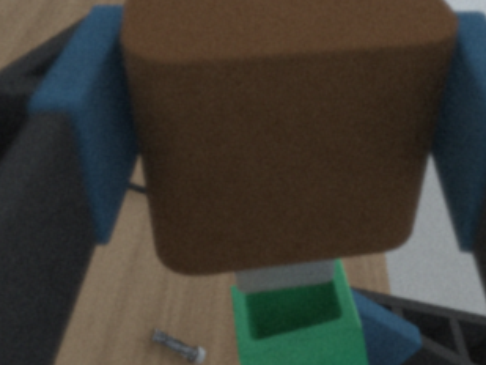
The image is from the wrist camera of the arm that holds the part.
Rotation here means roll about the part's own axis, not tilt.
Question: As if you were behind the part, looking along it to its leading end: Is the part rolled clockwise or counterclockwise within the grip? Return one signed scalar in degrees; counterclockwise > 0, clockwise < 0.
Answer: 11
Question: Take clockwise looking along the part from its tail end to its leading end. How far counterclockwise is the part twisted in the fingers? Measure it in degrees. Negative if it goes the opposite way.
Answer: 11
